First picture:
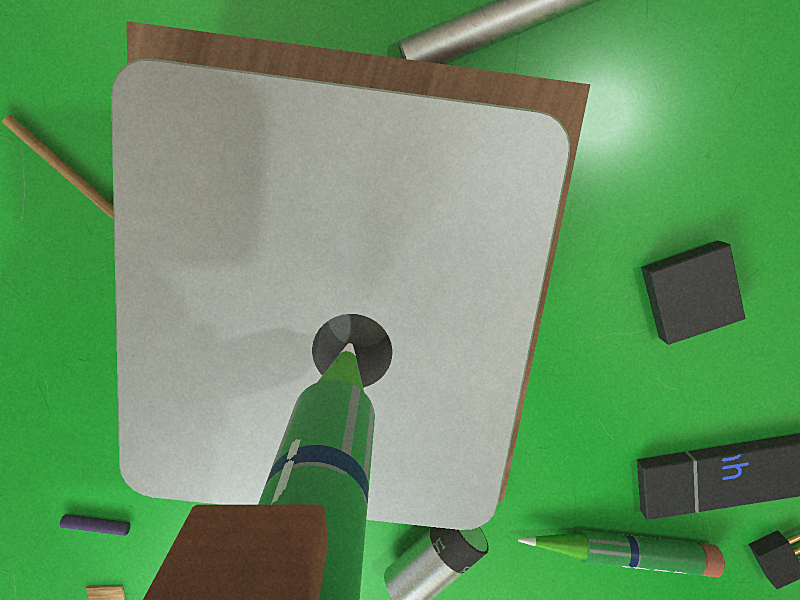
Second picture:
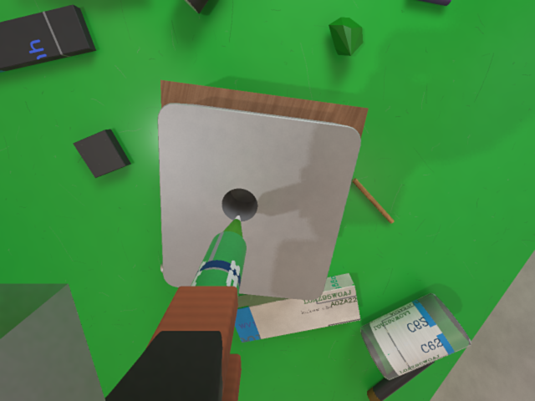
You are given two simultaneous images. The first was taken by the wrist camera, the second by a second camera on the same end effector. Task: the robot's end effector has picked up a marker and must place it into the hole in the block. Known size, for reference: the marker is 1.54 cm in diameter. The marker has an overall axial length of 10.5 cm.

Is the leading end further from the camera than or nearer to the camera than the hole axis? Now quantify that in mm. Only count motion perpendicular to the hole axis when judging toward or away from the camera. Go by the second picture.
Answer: 4.0 mm further
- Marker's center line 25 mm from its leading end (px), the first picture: (339, 393)
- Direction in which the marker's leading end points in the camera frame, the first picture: [0.00, -0.31, 0.95]
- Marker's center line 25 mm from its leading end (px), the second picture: (231, 237)
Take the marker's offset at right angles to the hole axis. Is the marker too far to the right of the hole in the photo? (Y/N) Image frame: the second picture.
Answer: Y
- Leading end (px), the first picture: (349, 346)
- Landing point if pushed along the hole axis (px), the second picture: (239, 211)
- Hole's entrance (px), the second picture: (239, 205)
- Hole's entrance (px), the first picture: (352, 352)
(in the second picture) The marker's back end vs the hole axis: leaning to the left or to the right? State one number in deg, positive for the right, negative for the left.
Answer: -1
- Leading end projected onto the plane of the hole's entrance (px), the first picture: (352, 337)
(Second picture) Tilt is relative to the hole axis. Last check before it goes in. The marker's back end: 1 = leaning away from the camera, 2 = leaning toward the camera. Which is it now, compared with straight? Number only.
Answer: 2
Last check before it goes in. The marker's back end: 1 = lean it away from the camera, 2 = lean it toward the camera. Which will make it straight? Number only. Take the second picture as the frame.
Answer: 1
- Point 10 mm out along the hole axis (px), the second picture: (237, 212)
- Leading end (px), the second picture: (238, 216)
